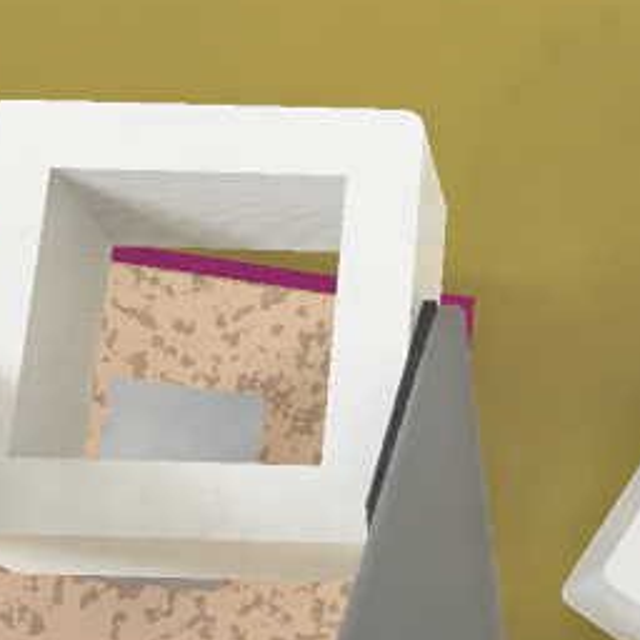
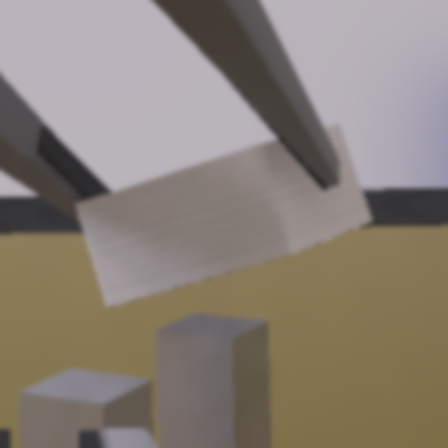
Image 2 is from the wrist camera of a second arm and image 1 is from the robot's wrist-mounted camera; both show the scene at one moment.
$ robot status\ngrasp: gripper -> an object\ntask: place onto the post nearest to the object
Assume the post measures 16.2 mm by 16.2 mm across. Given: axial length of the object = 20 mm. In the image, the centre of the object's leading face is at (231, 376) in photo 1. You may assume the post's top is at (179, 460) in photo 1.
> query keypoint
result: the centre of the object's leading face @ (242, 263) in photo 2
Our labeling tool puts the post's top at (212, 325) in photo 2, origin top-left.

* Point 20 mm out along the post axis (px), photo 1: (196, 417)
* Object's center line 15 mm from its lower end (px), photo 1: (196, 330)
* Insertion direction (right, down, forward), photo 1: [-0.32, 0.28, 0.91]
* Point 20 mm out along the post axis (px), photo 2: (209, 221)
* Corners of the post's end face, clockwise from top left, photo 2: (154, 330), (194, 312), (268, 320), (231, 339)
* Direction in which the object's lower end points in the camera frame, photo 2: [0.30, 0.94, -0.14]
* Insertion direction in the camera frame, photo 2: [0.03, 1.00, 0.03]
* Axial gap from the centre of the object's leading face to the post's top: 0.0109 m
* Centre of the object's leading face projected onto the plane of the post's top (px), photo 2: (244, 319)
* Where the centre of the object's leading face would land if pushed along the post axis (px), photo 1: (221, 402)

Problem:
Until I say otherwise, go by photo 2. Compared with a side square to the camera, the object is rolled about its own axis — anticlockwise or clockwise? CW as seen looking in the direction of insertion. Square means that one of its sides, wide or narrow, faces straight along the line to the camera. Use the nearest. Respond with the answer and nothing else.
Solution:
Clockwise

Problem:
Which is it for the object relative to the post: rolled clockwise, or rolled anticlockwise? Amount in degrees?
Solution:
Anticlockwise, 1 degree

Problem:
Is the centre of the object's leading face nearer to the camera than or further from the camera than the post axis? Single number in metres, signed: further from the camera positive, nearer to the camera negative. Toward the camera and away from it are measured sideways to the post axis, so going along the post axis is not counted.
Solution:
0.0046

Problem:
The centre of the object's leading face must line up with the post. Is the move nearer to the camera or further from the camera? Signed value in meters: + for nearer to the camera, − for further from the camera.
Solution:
0.0046

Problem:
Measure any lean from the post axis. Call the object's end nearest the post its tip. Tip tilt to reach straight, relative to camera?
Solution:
9° away from the camera.

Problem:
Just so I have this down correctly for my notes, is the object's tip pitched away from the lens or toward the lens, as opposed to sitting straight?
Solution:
Toward

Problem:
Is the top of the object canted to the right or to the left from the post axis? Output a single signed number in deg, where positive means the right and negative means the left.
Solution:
-16

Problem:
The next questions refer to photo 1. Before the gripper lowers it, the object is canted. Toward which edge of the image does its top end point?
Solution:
Left

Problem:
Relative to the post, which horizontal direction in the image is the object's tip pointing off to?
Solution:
Right
